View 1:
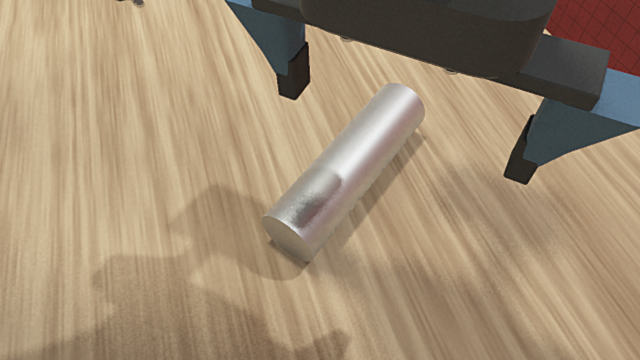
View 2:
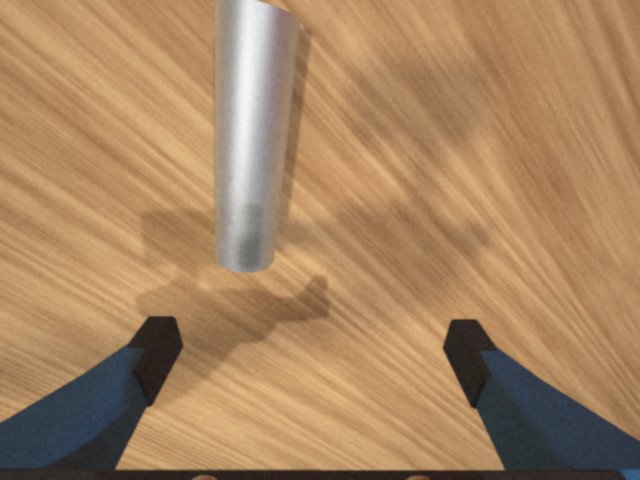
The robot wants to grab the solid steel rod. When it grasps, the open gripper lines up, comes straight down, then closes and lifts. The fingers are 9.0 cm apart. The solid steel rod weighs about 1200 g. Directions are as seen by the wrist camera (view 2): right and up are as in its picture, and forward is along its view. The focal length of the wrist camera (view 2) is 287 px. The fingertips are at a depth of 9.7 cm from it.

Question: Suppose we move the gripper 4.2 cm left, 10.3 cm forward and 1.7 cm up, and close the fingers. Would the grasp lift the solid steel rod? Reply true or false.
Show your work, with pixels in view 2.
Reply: Open fingertips: (192, 259) and (321, 261)
Their height above the table: 1.5 cm
Way in: clear.
The fingers overlap it by 2.3 cm from their tips.
They only catch its edge, so the first finger pushes it aside.
Answer: false
